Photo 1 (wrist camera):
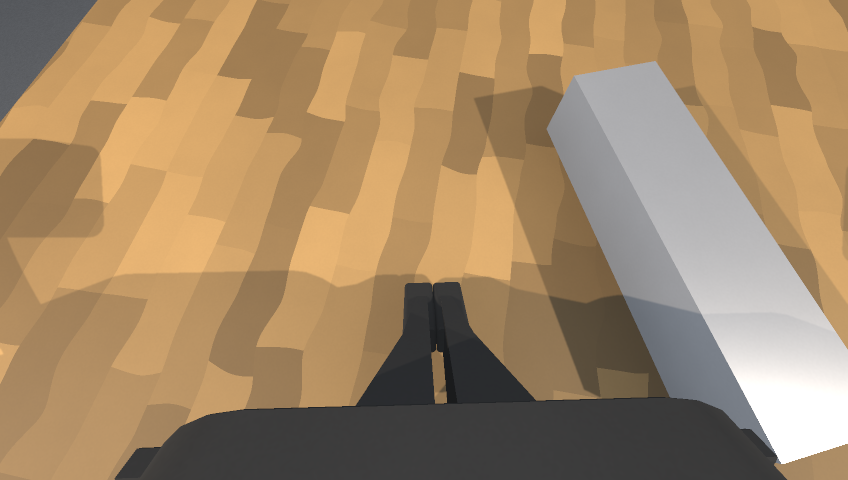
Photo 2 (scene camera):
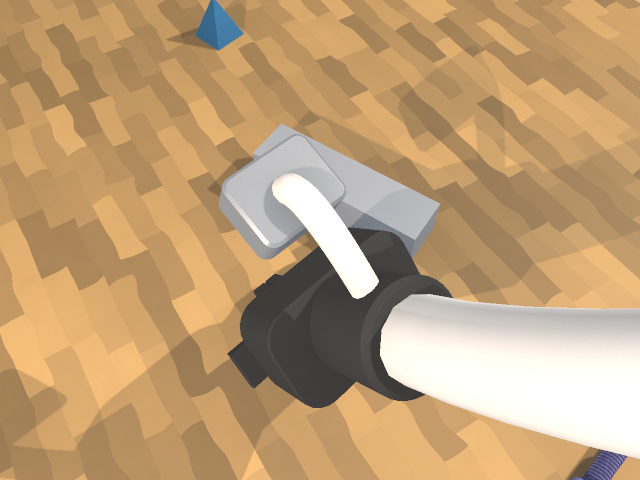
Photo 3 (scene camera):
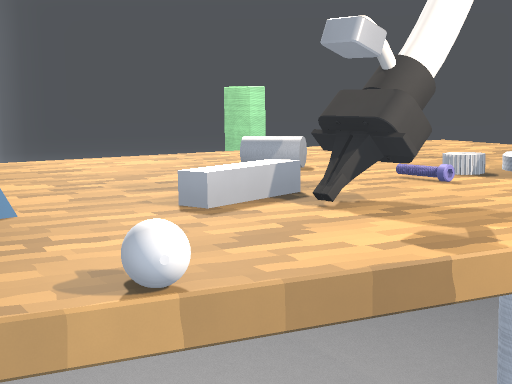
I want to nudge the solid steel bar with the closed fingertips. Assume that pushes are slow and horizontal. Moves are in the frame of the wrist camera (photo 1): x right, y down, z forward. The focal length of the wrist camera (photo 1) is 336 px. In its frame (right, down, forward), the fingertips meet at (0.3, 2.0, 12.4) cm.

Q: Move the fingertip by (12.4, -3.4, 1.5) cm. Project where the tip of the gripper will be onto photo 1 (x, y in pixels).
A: (732, 204)

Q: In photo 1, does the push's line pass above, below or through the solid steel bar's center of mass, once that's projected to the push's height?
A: Above it

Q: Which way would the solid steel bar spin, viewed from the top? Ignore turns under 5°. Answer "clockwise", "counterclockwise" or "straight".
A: clockwise

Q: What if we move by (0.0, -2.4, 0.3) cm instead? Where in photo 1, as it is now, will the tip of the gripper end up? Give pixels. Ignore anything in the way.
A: (432, 228)
